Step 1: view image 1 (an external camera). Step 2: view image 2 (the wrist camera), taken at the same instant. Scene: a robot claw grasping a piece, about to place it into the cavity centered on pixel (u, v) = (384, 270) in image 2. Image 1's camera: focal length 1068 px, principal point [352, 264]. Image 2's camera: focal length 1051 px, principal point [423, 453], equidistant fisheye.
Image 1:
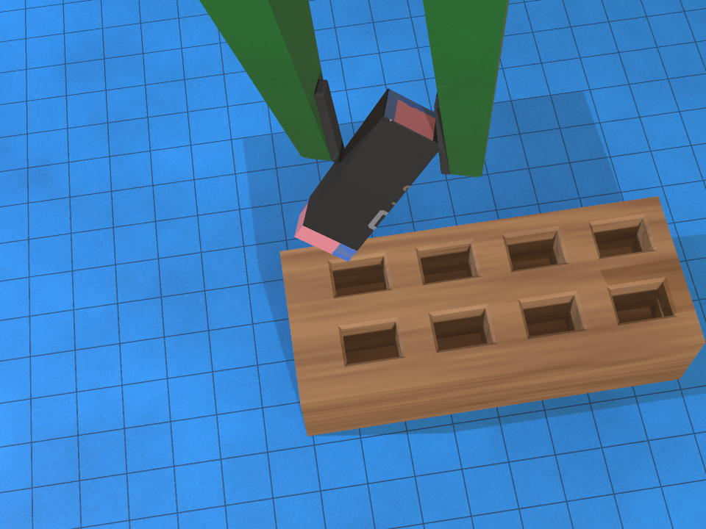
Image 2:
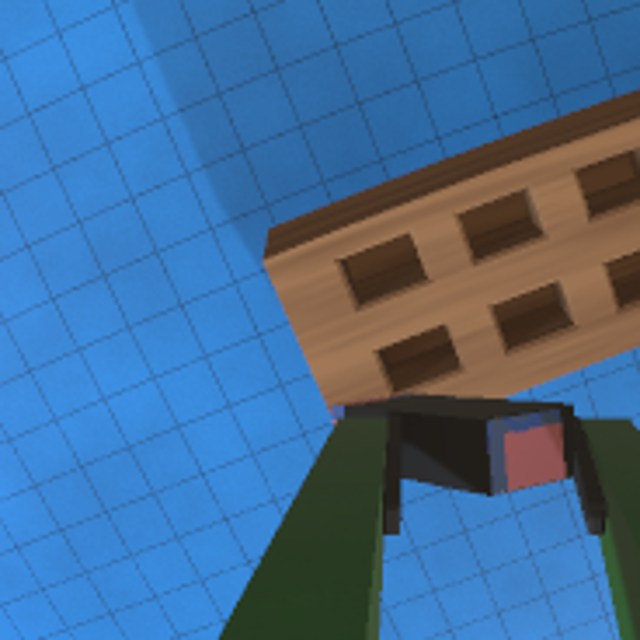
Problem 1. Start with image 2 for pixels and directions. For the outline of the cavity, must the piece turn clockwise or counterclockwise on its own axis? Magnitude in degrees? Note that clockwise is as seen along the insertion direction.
Counterclockwise, 20 degrees
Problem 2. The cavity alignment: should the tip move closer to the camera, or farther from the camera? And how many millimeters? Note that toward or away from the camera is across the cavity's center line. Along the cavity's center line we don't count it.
Closer, 12.7 mm
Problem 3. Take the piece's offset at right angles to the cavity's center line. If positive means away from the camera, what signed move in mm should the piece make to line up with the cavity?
-12.7 mm
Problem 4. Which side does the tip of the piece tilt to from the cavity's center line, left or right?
Left
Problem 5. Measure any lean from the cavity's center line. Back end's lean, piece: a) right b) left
a
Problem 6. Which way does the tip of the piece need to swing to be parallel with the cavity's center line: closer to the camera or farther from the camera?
Closer
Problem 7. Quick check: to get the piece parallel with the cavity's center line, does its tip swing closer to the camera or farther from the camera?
Closer
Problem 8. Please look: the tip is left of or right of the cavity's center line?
Left
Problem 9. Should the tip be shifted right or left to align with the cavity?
Right
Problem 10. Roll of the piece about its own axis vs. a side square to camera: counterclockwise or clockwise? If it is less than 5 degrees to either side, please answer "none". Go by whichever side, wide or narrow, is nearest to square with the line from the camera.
Counterclockwise
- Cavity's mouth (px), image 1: [360, 274]
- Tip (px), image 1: [324, 235]
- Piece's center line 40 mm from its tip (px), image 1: [407, 127]
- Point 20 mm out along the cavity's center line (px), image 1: [358, 242]
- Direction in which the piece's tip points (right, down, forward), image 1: [-0.46, 0.56, 0.69]
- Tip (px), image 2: [373, 428]
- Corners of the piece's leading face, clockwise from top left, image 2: [330, 405], [407, 393], [413, 451], [337, 465]
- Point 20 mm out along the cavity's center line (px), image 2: [391, 299]
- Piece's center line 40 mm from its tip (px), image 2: [518, 447]
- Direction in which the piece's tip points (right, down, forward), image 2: [-0.52, -0.08, 0.85]
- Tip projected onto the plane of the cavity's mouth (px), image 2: [360, 335]
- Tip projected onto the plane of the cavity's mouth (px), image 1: [332, 314]
